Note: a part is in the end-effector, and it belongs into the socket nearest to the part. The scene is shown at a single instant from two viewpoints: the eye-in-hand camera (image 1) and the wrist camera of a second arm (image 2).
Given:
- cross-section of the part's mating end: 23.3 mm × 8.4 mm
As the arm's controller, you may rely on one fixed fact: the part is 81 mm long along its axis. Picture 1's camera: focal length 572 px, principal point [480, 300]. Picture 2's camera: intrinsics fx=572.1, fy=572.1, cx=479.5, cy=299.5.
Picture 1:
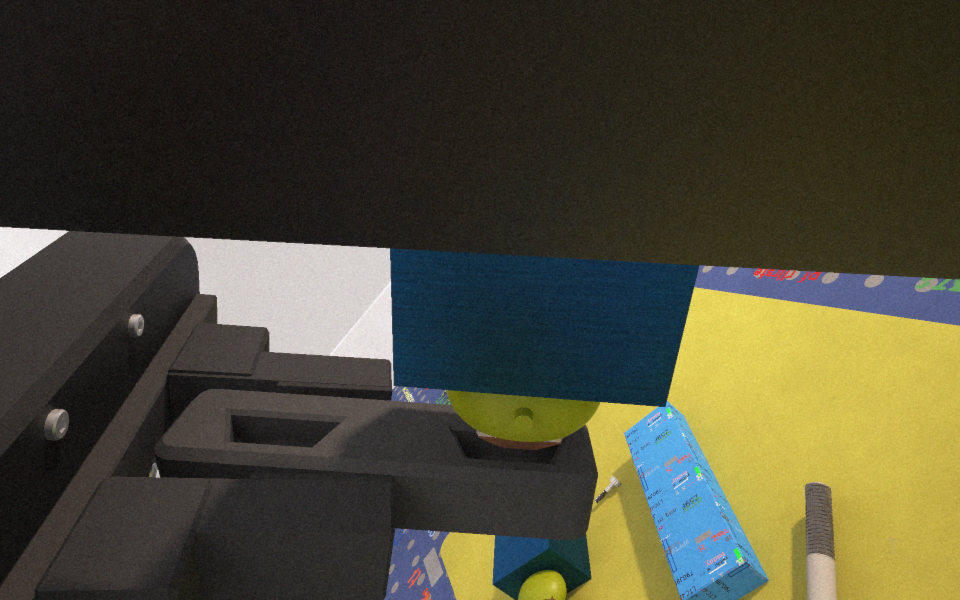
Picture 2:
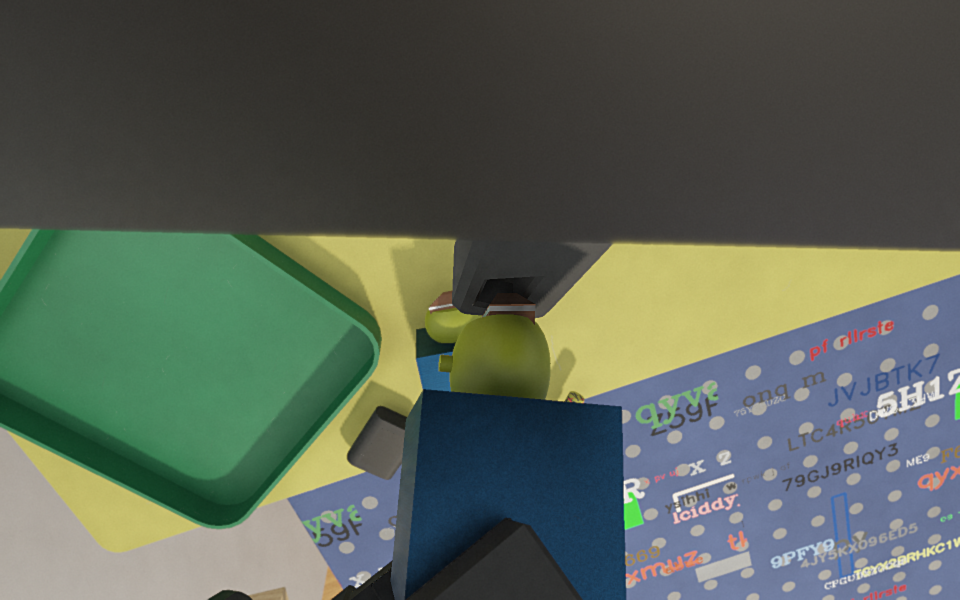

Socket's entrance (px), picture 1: [508, 443]
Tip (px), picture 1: [517, 442]
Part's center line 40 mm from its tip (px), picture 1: [534, 269]
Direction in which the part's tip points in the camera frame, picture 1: [-0.05, 0.89, 0.45]
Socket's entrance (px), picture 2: [503, 295]
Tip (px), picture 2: [502, 299]
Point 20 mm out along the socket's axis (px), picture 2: [502, 389]
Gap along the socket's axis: 0.3 mm
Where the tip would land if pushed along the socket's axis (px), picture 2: [502, 298]
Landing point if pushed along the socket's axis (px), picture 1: [517, 443]
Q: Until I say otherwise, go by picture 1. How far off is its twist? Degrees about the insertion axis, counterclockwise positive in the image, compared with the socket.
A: -2
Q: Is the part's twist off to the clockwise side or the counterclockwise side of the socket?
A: clockwise
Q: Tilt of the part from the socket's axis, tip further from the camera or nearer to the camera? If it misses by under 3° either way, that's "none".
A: none
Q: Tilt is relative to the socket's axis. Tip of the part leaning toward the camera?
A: No
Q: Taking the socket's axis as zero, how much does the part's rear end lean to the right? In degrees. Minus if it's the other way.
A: -1
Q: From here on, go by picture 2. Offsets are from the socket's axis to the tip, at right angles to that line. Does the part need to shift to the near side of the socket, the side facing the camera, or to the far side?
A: near
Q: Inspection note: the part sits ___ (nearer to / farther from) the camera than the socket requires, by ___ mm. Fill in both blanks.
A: Farther from, 1.9 mm
